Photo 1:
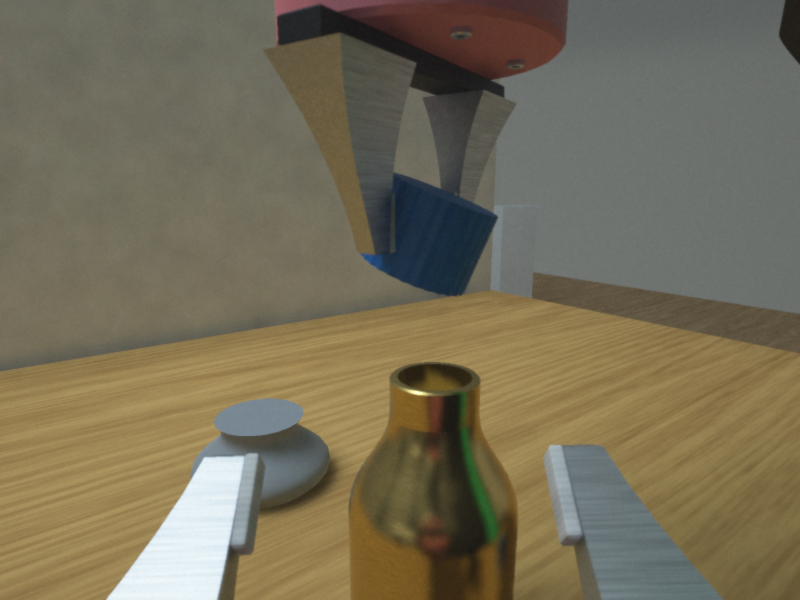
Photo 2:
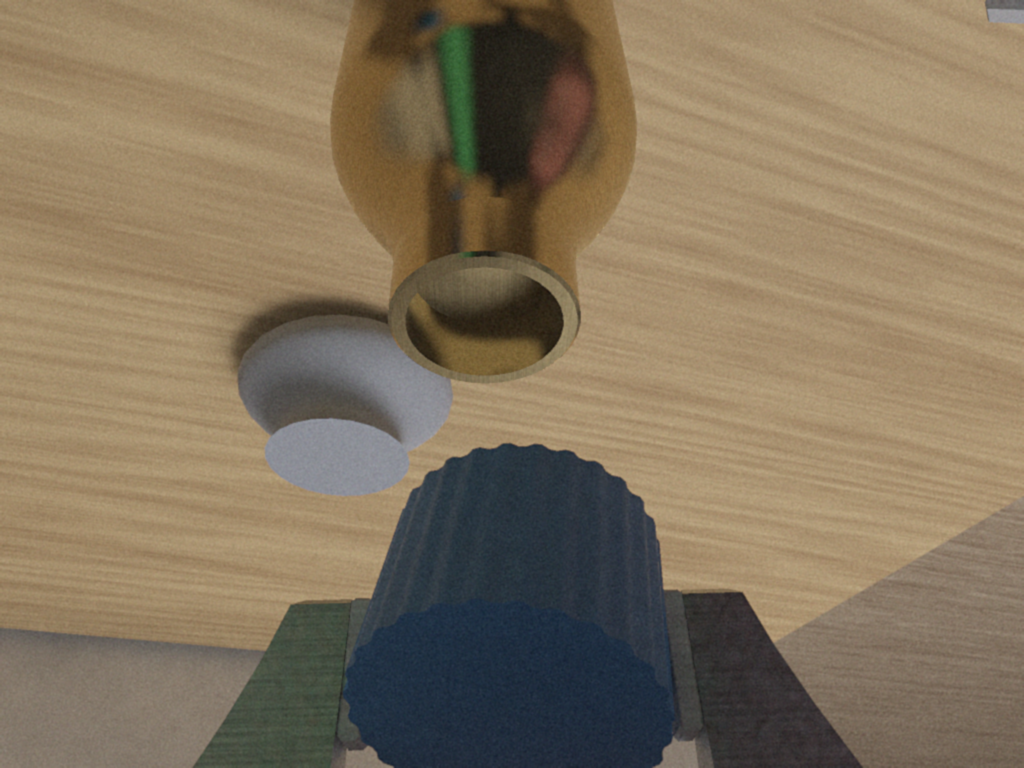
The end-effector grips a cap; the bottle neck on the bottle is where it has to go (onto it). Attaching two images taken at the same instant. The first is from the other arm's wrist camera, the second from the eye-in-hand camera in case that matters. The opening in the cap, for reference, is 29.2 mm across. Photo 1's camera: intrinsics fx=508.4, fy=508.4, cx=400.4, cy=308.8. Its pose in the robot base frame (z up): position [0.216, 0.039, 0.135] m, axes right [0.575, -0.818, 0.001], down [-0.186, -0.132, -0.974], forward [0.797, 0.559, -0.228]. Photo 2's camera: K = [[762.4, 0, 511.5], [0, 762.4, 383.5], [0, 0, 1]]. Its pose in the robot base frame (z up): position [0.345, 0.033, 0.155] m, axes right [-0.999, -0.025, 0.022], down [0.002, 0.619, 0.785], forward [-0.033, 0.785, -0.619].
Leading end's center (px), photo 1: [412, 270]
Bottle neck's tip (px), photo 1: [434, 376]
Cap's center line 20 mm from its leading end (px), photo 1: [438, 207]
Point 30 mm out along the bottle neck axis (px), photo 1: [436, 281]
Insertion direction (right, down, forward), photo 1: [0.00, 0.97, 0.23]
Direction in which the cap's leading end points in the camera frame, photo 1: [-0.37, 0.88, 0.30]
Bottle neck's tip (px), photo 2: [484, 326]
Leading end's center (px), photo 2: [527, 549]
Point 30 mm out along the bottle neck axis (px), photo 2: [484, 505]
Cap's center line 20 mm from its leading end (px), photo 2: [509, 684]
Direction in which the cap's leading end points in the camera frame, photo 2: [0.11, -0.51, 0.85]
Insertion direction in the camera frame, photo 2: [-0.02, -0.79, 0.62]
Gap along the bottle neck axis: 33.5 mm
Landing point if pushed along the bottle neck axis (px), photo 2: [519, 348]
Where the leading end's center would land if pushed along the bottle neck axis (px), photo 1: [411, 377]
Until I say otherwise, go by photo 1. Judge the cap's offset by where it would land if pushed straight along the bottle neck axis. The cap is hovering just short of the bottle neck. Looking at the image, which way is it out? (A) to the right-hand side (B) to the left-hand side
B
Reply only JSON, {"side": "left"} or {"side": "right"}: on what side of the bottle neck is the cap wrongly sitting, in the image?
{"side": "left"}
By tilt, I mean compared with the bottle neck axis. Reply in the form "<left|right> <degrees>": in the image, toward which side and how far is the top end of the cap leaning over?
right 22
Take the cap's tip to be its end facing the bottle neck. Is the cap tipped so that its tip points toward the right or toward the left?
Its tip points toward the left.
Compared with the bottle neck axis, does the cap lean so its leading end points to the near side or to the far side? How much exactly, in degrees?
Far side, 4°
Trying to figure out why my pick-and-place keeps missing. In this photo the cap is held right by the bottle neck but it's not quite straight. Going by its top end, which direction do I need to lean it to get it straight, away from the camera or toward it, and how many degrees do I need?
Away from the camera, 4°
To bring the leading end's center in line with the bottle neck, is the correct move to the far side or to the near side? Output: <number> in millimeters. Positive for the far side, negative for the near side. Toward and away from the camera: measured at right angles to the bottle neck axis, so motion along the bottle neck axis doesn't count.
+1.7
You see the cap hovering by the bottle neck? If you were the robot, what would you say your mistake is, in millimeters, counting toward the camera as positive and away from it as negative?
+1.7 mm
